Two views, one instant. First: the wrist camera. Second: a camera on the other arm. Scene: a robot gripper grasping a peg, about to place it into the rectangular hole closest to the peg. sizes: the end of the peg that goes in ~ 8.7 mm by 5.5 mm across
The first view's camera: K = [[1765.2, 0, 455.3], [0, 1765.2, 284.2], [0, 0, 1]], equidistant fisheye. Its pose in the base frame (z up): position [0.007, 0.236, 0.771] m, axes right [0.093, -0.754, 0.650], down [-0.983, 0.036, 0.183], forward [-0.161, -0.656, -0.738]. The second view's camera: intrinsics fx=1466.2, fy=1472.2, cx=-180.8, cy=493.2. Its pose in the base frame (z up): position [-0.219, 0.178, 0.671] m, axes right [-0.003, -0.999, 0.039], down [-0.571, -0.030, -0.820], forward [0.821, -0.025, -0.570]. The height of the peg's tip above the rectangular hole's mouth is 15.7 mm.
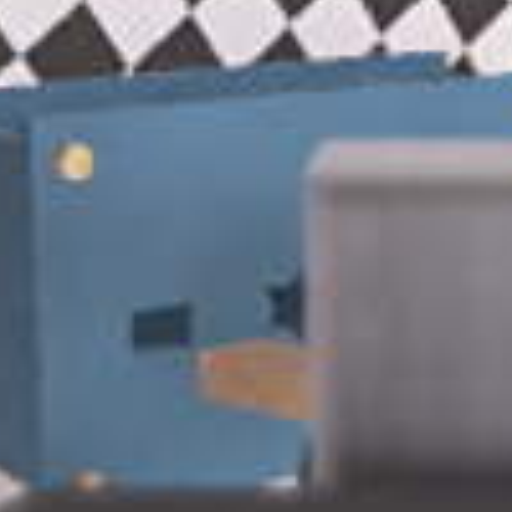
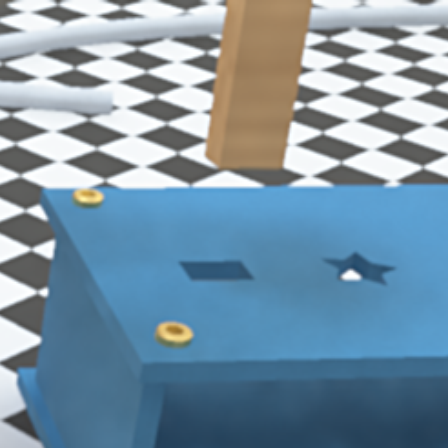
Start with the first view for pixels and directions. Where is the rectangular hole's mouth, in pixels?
[161, 329]
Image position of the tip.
[229, 367]
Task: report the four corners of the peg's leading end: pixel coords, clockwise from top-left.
[200, 355], [253, 343], [257, 380], [204, 392]
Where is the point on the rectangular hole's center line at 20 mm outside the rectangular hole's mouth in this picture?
[249, 364]
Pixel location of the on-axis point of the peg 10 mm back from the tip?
[276, 377]
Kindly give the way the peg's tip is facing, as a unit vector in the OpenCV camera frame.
[-0.65, -0.07, 0.76]
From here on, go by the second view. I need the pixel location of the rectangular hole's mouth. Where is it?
[216, 270]
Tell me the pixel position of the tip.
[242, 165]
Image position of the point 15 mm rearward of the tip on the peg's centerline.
[262, 46]
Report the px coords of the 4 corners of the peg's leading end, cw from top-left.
[207, 160], [264, 160], [278, 169], [221, 170]
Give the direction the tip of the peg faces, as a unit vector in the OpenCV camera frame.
[-0.02, 0.88, 0.47]
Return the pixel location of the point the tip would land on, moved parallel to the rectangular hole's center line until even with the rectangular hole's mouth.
[219, 275]
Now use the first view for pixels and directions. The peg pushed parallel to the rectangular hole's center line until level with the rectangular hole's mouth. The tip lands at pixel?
[161, 340]
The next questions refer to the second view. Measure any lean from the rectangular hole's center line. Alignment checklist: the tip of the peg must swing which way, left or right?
left
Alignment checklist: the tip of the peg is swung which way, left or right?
right
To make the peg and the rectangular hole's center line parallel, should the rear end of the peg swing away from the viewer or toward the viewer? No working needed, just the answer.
Toward
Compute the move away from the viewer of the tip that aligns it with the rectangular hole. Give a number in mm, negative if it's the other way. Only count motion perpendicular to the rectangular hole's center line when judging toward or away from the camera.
1.3
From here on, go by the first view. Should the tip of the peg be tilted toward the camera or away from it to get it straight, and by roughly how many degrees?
Toward the camera, 3°
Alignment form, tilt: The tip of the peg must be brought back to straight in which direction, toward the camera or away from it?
The tip must be brought back 3° toward the camera.
